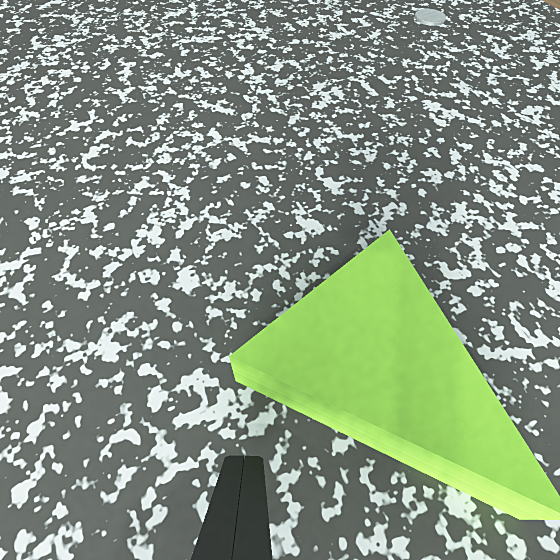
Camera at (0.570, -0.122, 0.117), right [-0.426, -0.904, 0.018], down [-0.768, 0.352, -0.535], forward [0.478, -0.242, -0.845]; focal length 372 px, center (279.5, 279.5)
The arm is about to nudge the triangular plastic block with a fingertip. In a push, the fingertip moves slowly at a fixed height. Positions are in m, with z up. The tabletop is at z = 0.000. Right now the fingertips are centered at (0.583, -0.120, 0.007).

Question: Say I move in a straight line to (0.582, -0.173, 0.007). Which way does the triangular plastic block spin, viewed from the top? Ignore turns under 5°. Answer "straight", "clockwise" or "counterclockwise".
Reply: counterclockwise

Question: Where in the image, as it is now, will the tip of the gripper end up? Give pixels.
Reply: (411, 386)

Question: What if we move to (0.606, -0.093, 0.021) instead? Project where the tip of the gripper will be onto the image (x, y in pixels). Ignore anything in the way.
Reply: (103, 419)
